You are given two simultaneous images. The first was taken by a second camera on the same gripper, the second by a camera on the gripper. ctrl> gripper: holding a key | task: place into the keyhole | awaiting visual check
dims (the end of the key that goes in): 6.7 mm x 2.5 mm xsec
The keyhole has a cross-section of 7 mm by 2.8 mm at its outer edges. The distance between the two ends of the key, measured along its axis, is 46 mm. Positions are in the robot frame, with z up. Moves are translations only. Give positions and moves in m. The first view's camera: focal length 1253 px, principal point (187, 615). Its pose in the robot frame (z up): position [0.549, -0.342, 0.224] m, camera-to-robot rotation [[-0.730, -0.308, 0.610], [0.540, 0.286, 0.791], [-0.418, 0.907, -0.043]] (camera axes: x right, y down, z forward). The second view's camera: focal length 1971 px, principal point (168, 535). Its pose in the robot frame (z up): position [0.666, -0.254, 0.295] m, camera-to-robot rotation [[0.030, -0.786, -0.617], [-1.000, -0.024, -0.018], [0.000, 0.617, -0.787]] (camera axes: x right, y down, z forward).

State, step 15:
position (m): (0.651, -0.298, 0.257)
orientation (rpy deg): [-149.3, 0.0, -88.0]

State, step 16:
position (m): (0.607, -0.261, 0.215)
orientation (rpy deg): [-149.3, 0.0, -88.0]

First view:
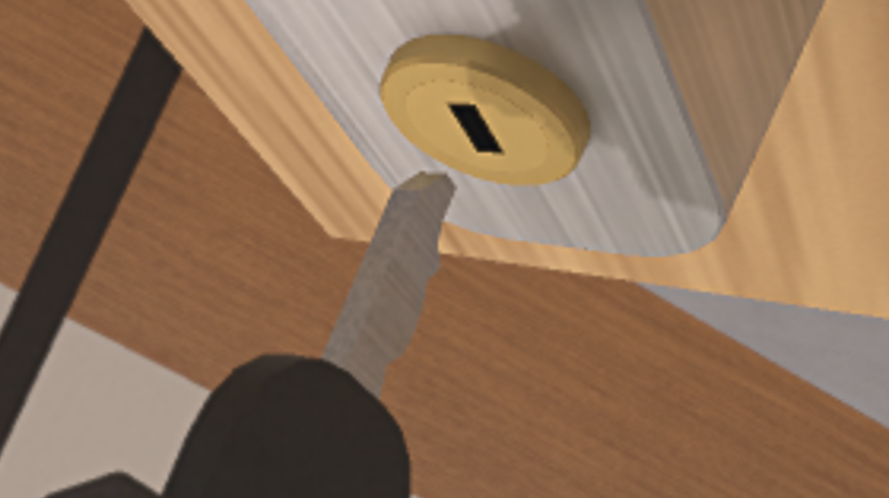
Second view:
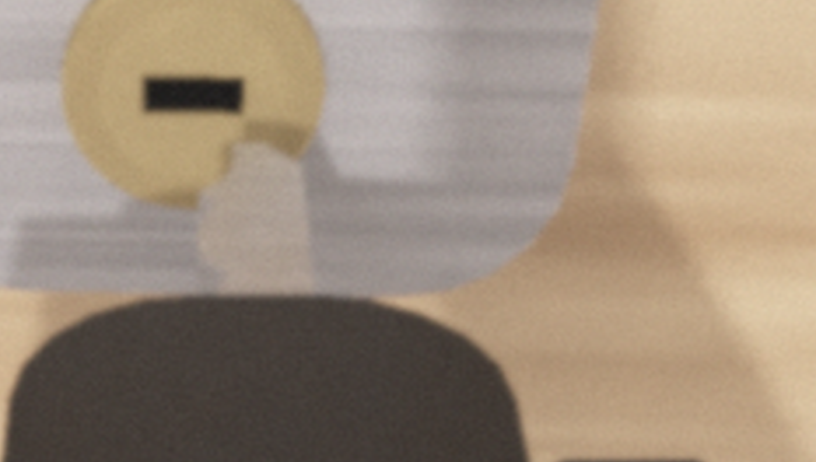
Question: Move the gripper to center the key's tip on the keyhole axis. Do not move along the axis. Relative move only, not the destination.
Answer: (0.001, 0.004, 0.000)
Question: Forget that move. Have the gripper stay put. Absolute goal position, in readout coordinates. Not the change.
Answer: (0.607, -0.261, 0.215)
